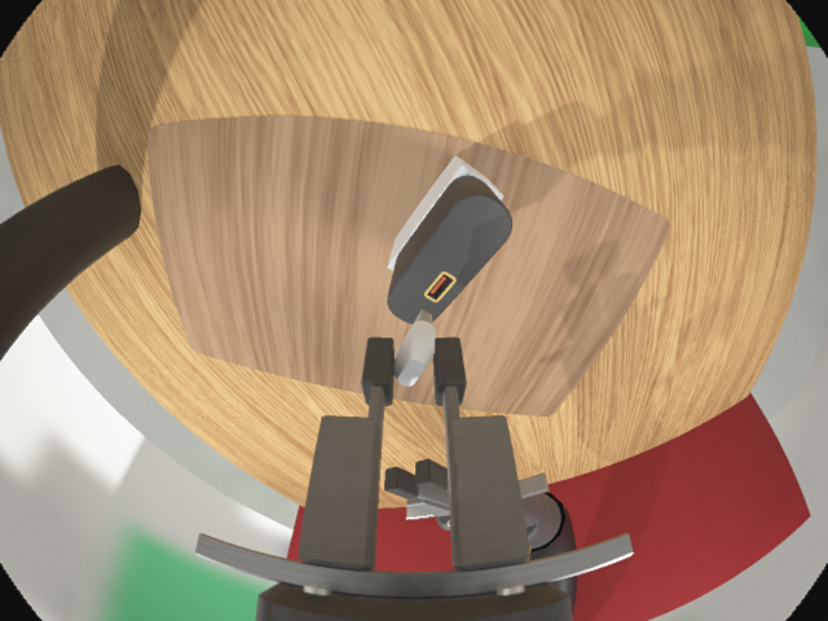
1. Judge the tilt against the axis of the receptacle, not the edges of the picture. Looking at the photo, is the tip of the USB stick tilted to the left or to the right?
To the right.
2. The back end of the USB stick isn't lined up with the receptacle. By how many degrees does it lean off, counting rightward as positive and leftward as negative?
-3°
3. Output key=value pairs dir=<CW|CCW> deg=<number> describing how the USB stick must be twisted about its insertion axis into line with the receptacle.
dir=CW deg=7
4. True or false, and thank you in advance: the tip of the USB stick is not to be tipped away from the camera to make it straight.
True
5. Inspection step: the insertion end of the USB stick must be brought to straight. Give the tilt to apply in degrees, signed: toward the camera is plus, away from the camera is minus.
9°
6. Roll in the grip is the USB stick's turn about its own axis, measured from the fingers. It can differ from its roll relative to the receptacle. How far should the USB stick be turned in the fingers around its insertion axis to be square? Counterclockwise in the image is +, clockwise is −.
27°
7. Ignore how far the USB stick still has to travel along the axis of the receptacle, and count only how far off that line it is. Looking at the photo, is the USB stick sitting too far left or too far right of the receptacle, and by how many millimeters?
Too far left, 7.9 mm
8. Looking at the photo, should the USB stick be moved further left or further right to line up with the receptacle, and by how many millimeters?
Further right, 7.9 mm
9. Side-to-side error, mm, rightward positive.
-7.9 mm
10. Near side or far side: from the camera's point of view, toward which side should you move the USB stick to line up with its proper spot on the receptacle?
Near side
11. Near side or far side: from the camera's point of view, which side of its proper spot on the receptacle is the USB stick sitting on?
Far side
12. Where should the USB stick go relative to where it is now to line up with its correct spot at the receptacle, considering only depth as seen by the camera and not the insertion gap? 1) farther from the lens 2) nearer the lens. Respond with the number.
2
